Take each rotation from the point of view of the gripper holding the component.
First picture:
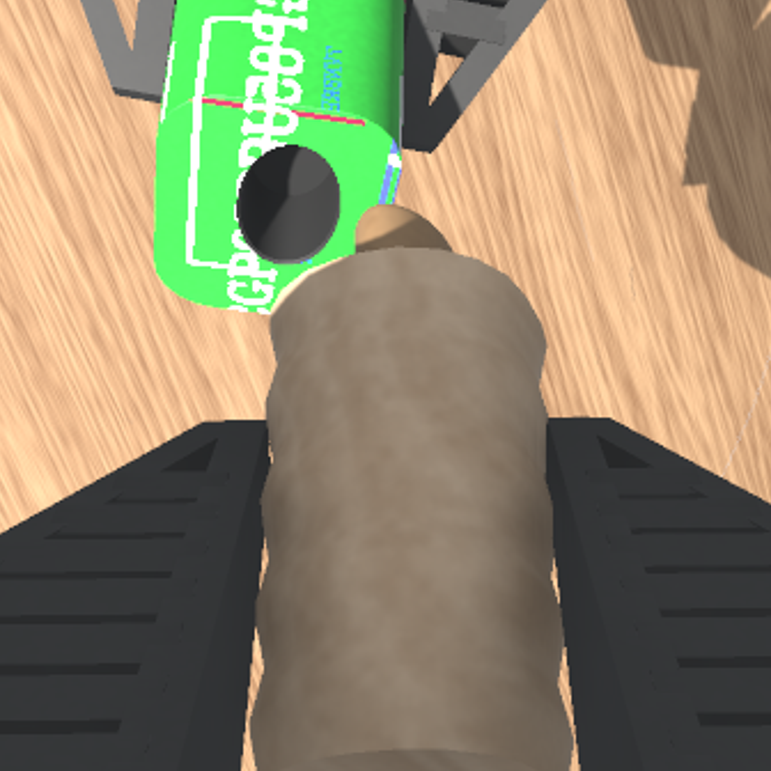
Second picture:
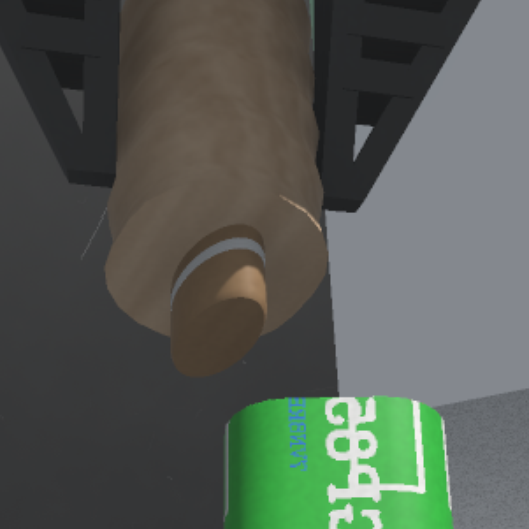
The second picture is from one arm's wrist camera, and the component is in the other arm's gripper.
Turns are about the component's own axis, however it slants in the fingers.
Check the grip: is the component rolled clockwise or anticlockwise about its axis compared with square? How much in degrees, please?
22° anticlockwise
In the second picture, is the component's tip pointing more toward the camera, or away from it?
Toward
